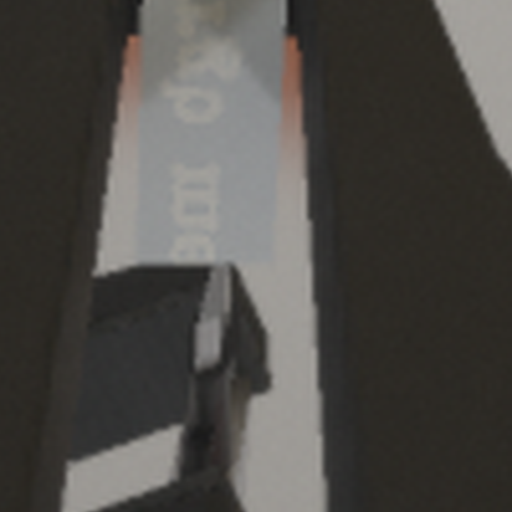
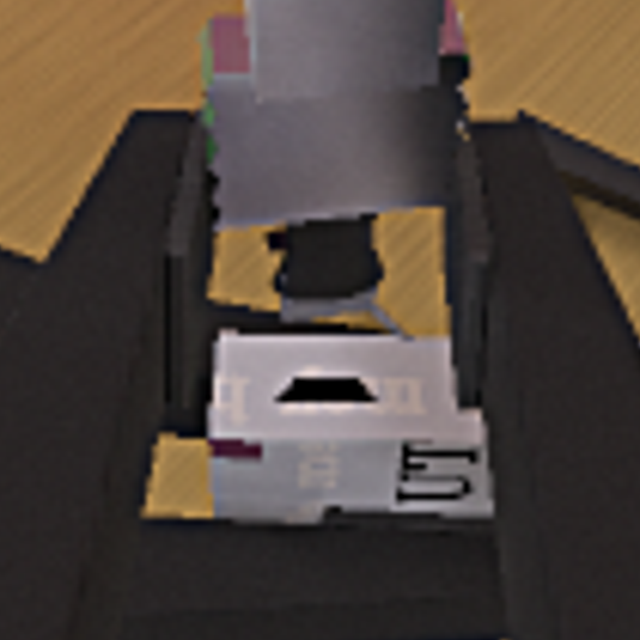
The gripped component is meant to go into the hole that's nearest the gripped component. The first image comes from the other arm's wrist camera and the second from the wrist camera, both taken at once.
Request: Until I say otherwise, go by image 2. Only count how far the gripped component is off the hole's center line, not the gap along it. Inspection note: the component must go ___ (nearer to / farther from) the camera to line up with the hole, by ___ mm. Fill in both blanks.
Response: Nearer to, 2 mm

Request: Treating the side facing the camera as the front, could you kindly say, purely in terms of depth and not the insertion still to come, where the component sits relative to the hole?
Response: Behind it

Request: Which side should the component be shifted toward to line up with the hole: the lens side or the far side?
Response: the lens side

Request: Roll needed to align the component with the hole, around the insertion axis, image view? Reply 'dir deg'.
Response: cw 9

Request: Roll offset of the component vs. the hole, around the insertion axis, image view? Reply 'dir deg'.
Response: ccw 9

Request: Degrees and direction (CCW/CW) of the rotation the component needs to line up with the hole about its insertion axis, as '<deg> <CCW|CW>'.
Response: 9 CW
